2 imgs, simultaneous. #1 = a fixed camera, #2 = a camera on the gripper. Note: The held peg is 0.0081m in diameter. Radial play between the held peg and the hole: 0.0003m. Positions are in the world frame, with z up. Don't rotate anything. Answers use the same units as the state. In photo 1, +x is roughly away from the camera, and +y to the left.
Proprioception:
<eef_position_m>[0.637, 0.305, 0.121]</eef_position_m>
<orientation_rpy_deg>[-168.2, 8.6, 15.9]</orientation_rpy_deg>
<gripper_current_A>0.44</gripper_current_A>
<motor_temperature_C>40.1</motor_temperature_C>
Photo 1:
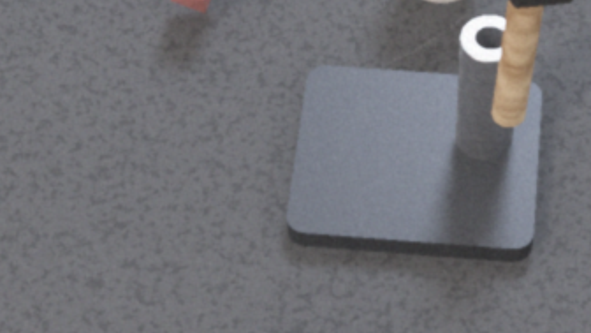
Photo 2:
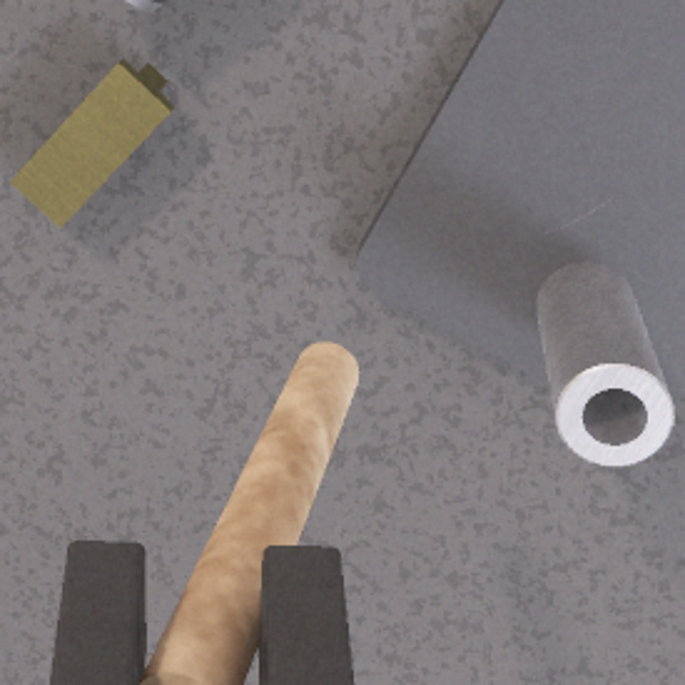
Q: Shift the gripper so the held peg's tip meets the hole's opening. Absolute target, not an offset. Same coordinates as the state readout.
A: [0.677, 0.304, 0.103]
